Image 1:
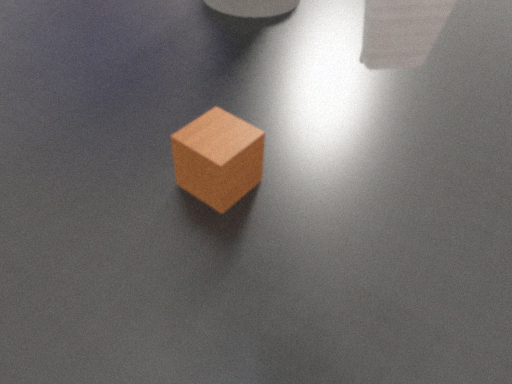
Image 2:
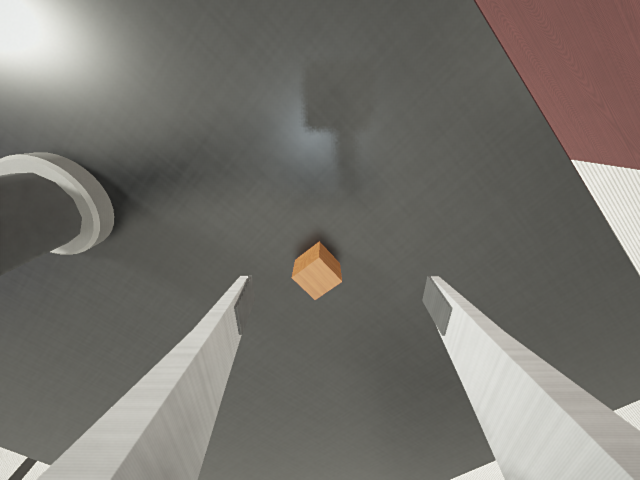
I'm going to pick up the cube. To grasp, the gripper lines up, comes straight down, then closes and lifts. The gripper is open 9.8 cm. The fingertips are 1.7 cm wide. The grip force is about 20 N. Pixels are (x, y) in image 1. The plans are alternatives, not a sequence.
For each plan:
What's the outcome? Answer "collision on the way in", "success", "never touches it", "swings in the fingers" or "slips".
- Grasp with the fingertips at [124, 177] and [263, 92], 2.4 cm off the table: success
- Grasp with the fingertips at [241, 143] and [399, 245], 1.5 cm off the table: collision on the way in
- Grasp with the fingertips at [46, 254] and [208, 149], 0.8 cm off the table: collision on the way in
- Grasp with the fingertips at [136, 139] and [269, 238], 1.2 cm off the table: success
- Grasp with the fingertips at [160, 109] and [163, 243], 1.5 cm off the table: slips
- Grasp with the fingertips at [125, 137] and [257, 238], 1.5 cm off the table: success
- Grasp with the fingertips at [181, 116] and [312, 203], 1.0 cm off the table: success
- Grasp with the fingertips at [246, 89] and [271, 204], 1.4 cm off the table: slips
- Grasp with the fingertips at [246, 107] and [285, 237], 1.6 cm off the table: slips
